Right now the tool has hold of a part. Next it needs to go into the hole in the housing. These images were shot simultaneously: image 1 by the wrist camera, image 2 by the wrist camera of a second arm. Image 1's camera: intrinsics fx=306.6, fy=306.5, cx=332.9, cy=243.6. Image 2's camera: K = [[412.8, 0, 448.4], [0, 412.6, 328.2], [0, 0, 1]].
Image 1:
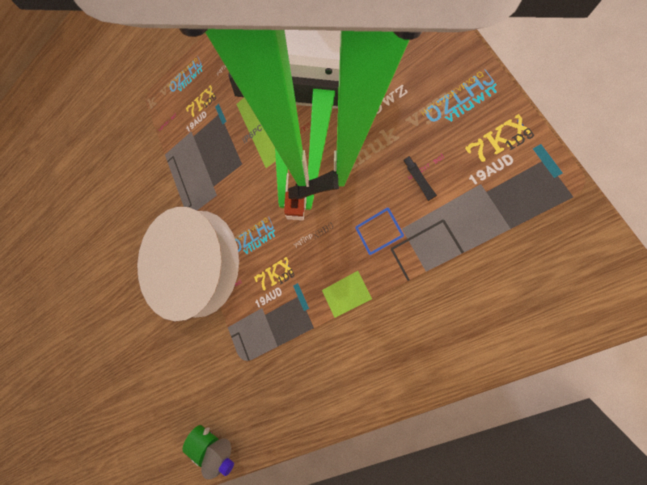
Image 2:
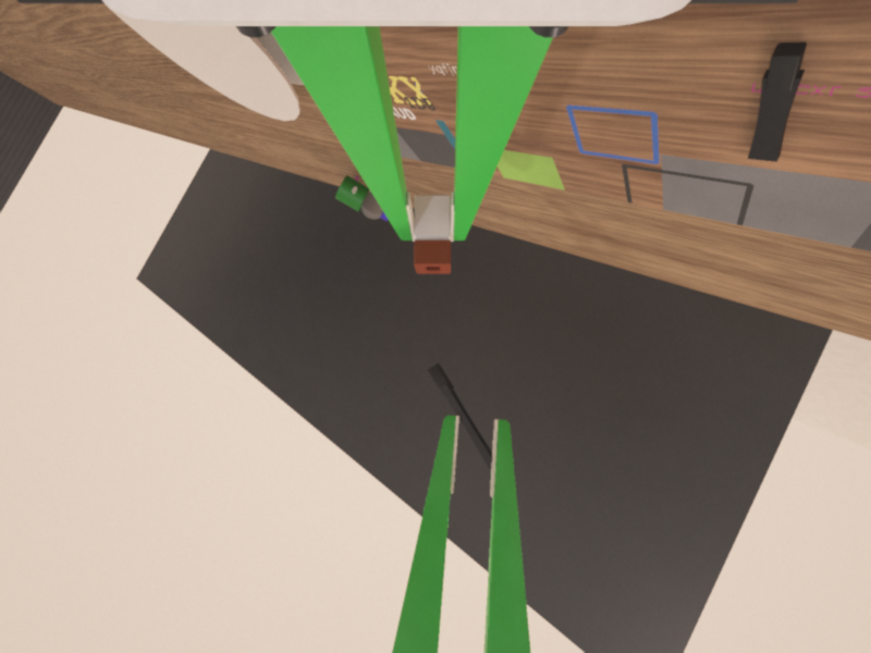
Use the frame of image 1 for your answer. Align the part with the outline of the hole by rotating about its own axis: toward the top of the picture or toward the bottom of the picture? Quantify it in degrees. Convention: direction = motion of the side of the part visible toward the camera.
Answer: Up, 8°
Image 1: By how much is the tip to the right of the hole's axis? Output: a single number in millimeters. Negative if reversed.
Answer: -0.1
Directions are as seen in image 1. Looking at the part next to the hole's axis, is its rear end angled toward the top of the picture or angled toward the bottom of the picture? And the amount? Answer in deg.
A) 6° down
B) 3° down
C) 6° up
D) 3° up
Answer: B
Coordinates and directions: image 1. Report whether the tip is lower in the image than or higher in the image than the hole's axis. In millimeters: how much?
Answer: Lower, 2.3 mm
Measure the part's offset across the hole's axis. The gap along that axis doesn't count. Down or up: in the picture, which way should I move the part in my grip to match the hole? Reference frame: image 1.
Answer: up
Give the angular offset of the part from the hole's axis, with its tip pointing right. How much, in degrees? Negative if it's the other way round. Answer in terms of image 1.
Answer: -32
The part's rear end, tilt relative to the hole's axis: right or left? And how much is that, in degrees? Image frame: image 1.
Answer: Right, 32°
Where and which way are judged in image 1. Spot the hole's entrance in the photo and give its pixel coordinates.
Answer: [294, 203]
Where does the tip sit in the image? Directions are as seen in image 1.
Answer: [291, 193]
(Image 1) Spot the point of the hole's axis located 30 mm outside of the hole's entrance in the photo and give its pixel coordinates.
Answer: [291, 190]
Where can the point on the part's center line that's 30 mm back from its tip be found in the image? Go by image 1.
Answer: [324, 183]
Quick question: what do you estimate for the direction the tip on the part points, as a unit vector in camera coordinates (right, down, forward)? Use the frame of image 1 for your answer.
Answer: [-0.59, 0.02, 0.80]
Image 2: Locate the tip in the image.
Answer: [433, 366]
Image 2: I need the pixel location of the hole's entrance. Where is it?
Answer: [433, 269]
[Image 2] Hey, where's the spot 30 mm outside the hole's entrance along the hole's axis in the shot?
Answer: [432, 357]
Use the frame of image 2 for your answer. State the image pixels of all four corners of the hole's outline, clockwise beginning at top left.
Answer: [425, 266], [439, 266], [440, 271], [426, 271]
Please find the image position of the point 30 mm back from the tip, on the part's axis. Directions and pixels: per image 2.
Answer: [480, 442]
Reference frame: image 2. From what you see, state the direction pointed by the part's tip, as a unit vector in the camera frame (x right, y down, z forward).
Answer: [-0.53, -0.85, 0.06]
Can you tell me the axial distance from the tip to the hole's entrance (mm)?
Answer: 32.9 mm
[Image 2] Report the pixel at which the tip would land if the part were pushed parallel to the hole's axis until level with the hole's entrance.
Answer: [433, 270]
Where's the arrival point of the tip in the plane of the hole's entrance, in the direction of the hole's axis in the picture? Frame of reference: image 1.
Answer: [294, 206]
